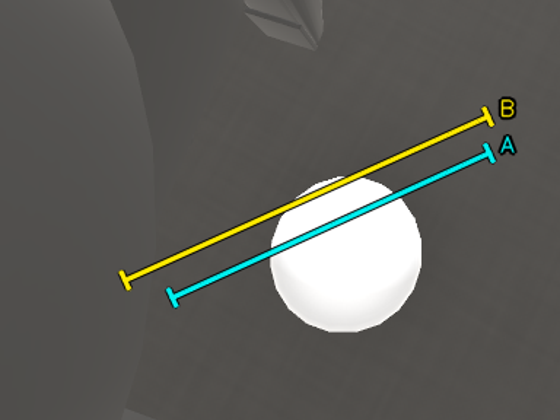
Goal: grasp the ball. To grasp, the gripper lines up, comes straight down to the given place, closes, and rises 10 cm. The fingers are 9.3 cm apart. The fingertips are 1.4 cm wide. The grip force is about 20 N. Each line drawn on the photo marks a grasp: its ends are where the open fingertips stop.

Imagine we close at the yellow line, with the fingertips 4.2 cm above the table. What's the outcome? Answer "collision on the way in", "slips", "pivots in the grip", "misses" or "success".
misses
